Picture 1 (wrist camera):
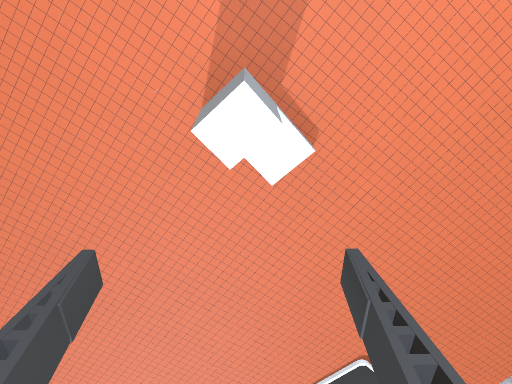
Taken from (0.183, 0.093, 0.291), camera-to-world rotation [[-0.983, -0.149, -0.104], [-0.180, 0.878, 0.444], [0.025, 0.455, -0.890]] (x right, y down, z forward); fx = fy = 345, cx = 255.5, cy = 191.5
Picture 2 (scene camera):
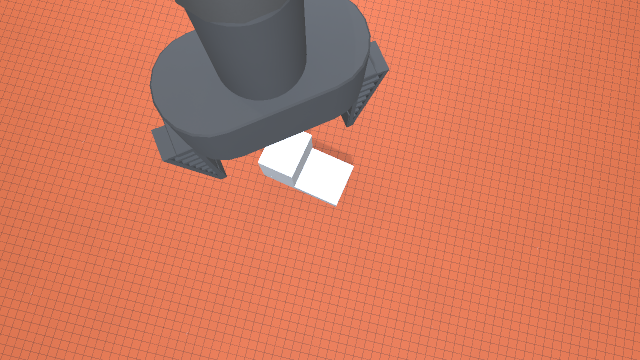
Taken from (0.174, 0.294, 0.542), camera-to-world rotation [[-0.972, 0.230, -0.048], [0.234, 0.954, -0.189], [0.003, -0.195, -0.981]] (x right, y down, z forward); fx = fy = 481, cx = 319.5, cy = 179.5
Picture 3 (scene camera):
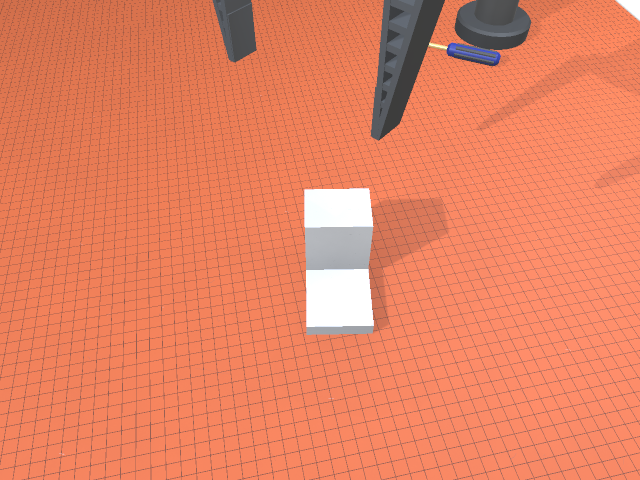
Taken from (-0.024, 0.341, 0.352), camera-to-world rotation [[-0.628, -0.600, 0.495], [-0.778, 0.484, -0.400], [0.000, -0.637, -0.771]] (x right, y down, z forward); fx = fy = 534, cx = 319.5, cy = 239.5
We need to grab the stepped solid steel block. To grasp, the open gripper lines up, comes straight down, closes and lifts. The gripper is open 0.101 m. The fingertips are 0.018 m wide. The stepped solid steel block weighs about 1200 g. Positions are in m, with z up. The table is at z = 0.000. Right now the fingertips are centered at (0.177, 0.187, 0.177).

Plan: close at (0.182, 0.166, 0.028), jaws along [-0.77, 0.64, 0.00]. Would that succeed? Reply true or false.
true
